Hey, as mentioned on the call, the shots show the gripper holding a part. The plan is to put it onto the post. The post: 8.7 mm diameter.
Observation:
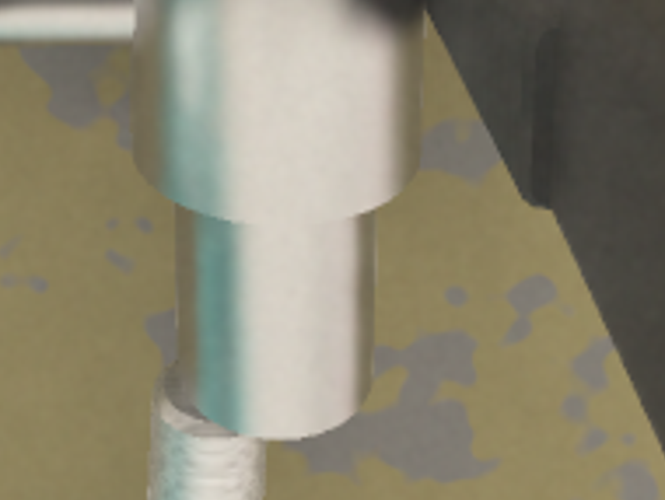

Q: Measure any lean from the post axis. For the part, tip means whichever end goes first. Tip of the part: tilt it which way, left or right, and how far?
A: 3° to the left
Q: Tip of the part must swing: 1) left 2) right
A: 1
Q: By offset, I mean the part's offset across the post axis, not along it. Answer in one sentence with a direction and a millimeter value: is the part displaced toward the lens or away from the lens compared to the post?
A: It is displaced 1.8 mm away from the lens.
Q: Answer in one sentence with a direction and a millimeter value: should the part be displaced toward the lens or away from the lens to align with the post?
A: It should be displaced 1.8 mm toward the lens.
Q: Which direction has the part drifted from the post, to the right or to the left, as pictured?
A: It has drifted to the right.
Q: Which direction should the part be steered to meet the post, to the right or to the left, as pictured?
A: It should be steered to the left.
